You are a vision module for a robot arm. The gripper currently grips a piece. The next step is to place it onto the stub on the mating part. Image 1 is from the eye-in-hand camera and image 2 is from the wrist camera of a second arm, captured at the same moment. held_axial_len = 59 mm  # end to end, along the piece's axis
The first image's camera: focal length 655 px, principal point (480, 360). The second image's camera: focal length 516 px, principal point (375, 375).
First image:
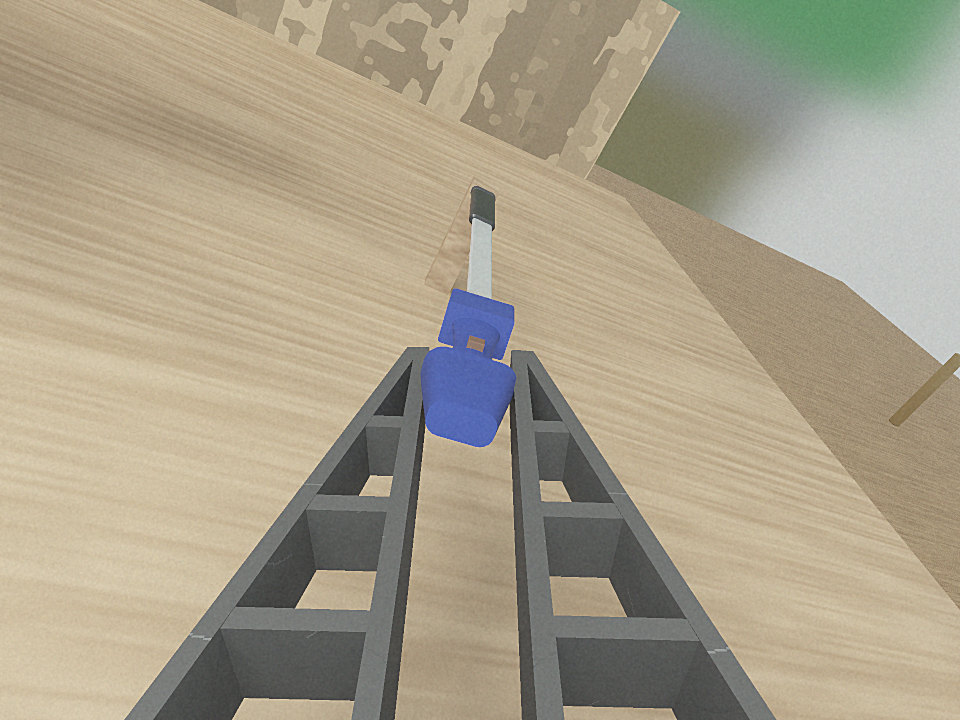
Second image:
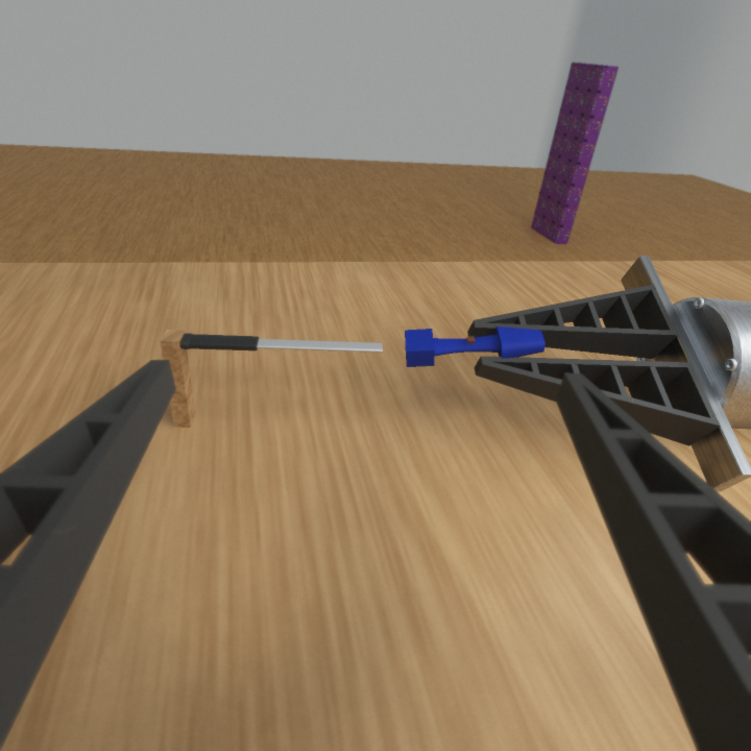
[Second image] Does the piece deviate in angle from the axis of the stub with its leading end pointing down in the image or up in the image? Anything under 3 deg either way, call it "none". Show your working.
Leading end at (405, 348)
50 mm back along its center line: (521, 342)
If it were straight, that would be at (515, 352)
The difference has a component of 10.1 px up in the image
At about 2.28 px/mm, that's 10.1 / 2.28 = 4.4 mm
Its rear end leans asin(4.4 / 50) = 5° that way, so its leading end points down in the image
Final answer: down

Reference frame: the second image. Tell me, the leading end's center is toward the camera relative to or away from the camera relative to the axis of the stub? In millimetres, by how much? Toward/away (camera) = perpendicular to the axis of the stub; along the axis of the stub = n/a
toward, 0.1 mm

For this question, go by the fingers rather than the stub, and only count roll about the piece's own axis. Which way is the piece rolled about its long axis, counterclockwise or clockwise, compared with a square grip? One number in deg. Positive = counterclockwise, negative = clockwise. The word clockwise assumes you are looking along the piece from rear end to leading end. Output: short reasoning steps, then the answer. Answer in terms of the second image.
Across its leading end, its midline runs from (405, 339) to (406, 356)
Square in the fingers, that would run from (405, 341) to (405, 354)
So it's rolled about 15° clockwise
Final answer: -15

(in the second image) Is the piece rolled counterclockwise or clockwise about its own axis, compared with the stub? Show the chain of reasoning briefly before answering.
Across its leading end, its midline runs from (405, 339) to (406, 356)
Matched to the stub, that would run from (404, 338) to (406, 358)
So it's rolled about 9° counterclockwise
Final answer: counterclockwise

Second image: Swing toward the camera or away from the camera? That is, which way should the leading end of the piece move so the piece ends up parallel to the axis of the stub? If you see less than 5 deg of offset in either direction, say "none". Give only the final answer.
toward

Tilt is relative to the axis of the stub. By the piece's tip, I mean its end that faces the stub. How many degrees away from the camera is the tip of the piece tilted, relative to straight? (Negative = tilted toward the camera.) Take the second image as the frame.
10°
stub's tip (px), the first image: (479, 296)
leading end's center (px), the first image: (478, 315)
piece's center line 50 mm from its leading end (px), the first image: (464, 401)
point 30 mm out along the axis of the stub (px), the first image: (476, 359)
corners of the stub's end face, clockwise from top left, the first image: (468, 288), (492, 299), (489, 304), (465, 293)
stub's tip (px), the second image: (382, 347)
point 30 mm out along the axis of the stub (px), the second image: (449, 350)
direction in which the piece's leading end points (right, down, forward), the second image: [-1.00, 0.05, 0.07]
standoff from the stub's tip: 10.4 mm
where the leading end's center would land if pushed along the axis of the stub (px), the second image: (382, 347)
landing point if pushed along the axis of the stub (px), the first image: (479, 296)

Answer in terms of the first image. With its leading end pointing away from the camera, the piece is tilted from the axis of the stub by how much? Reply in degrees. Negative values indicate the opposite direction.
11

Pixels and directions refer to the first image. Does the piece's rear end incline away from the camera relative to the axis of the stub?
no

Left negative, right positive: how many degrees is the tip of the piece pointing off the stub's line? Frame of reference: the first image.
2°

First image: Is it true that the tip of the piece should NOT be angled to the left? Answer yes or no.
no
